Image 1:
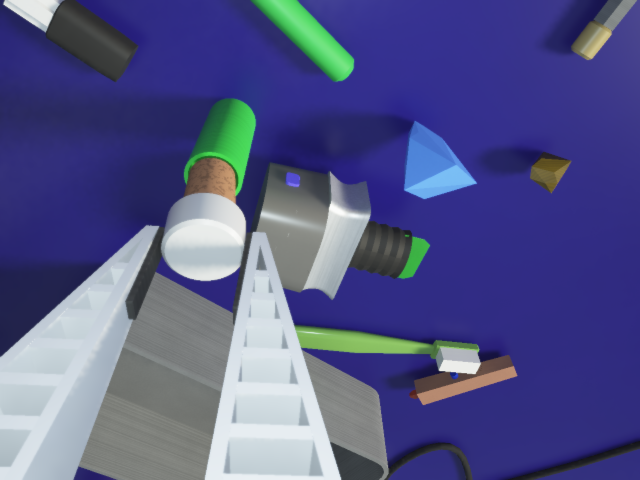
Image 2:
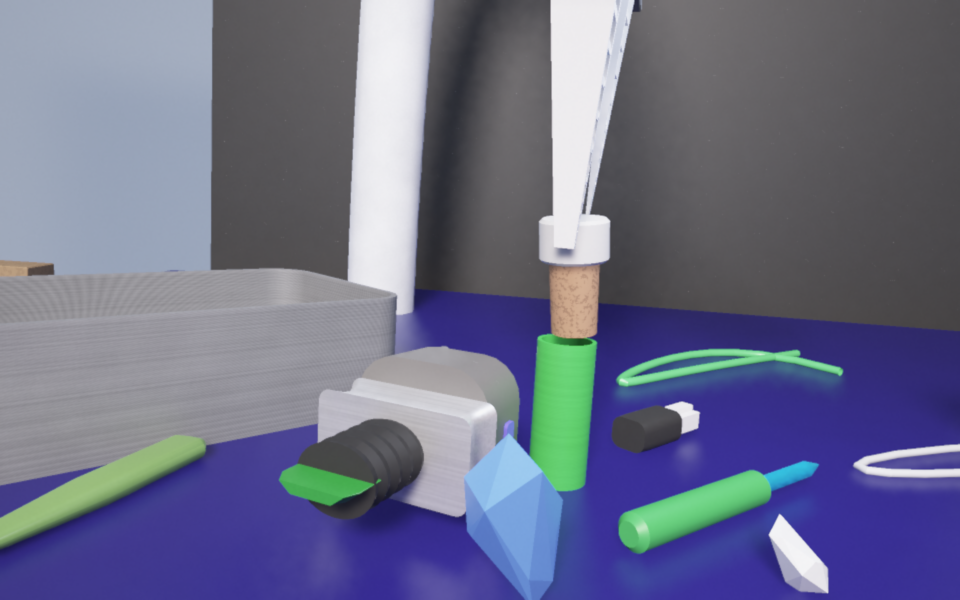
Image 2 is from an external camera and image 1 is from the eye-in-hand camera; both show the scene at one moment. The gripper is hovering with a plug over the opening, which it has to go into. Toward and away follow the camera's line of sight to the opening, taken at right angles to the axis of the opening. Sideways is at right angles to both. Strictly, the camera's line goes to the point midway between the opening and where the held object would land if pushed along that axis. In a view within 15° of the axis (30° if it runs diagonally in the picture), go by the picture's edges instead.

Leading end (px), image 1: (212, 177)
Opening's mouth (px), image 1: (213, 178)
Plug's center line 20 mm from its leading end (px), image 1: (207, 215)
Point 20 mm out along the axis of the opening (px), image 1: (202, 211)
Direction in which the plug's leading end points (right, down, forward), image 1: [-0.10, -0.65, 0.76]
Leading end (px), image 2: (574, 331)
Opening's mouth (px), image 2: (567, 340)
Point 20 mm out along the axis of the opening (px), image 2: (571, 279)
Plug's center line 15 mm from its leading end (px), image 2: (574, 286)
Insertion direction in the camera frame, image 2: [-0.06, 0.99, 0.14]
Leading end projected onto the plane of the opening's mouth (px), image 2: (573, 341)
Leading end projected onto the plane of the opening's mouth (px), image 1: (213, 173)
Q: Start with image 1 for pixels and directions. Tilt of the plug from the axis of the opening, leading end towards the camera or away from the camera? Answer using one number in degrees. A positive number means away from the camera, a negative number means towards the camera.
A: -1.8
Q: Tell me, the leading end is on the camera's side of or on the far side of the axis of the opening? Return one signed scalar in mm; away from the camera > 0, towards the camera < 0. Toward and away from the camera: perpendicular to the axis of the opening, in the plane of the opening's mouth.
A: -2
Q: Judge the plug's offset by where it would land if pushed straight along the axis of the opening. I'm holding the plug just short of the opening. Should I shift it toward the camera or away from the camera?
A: I should shift it away from the camera.
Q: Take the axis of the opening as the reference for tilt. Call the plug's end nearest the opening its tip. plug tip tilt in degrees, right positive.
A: -6.3
